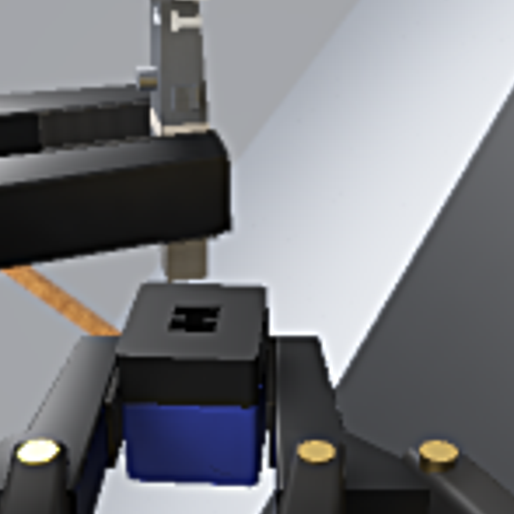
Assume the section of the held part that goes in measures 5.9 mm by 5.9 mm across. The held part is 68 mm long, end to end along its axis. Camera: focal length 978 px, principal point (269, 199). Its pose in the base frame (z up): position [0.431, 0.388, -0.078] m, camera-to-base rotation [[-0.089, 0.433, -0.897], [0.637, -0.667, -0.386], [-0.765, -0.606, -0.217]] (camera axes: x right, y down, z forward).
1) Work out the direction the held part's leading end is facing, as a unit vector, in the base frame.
[0.08, -0.76, -0.64]
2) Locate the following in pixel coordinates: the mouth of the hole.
(195, 318)
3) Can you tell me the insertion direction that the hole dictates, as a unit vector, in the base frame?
[0.00, -0.76, -0.65]
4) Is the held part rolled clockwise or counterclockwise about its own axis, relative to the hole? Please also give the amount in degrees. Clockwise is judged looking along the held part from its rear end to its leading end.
Hard to tell from this view: probably between 12 degrees clockwise and 28 degrees counterclockwise. A closer look or another angle would help.
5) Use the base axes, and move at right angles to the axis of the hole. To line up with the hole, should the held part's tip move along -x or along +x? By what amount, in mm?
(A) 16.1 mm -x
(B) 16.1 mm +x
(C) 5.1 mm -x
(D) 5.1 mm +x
C
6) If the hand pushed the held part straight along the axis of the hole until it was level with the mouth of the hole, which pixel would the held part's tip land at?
(187, 336)
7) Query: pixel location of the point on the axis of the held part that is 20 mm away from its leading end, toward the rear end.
(179, 139)
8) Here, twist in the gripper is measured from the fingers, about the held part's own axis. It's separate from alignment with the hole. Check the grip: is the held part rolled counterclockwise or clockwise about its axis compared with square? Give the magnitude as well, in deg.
Can't tell exactly from this view: probably between 34 degrees clockwise and 6 degrees counterclockwise. A closer look or another angle would help.
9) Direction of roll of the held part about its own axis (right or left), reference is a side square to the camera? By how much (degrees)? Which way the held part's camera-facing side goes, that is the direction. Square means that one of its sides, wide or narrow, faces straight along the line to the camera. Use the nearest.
Unclear from this view: somewhere between 0 degrees and 40 degrees right. A closer look or another angle would help.
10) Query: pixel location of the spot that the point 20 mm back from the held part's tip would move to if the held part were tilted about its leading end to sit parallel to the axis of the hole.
(176, 143)
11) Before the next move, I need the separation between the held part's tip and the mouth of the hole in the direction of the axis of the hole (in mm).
11.0
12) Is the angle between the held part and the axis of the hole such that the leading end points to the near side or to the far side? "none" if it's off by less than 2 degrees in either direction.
Near side
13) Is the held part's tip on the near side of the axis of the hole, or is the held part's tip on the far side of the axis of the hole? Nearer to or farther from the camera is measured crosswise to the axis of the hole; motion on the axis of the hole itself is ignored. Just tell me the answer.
Near side
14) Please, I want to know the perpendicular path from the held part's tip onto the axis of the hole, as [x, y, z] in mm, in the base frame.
[-5.1, 0.2, -0.2]
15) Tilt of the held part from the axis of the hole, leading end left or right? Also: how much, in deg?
1 degree left
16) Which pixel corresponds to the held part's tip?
(184, 272)
